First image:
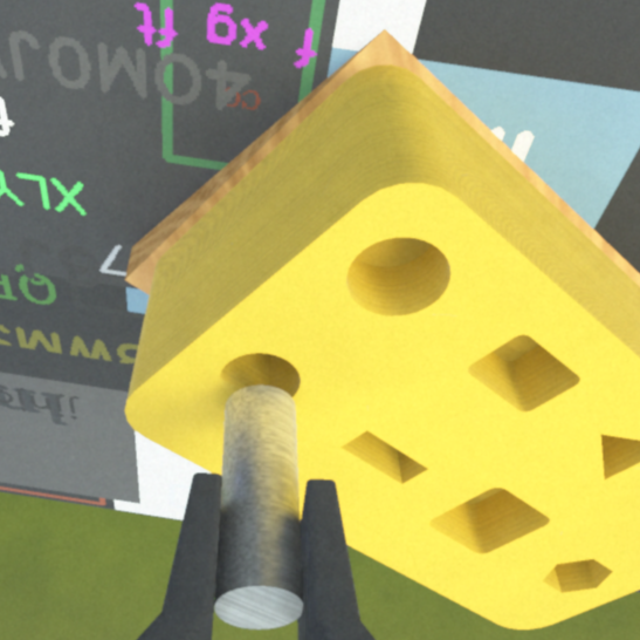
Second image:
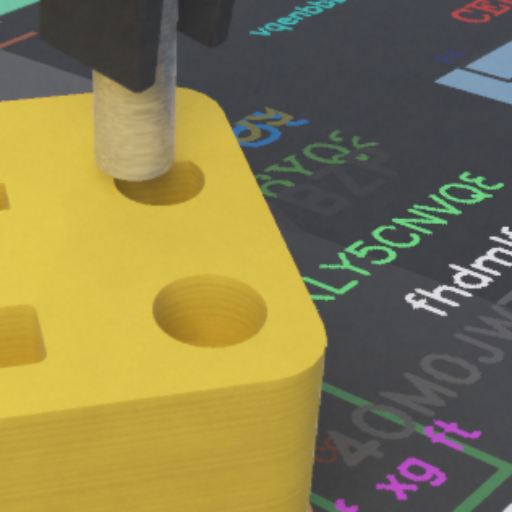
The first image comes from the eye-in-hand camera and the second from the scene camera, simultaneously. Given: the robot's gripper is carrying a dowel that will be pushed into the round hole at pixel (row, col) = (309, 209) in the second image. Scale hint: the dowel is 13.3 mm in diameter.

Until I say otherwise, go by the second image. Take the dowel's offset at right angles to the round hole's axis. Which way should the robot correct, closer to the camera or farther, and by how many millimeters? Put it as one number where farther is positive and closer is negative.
-36.2 mm
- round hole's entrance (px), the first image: [398, 278]
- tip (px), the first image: [260, 408]
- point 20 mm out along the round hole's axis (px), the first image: [414, 368]
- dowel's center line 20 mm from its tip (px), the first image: [259, 502]
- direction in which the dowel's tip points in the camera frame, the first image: [-0.01, -0.63, 0.78]
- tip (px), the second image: [134, 157]
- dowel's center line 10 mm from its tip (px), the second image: [134, 106]
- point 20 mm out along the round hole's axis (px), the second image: [215, 200]
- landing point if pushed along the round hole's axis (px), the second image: [134, 169]
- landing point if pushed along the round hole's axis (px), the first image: [260, 398]
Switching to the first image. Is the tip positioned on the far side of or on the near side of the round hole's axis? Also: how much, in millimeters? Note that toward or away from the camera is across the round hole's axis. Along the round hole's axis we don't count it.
far side, 28.5 mm
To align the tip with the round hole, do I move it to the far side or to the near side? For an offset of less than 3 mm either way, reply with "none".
near side
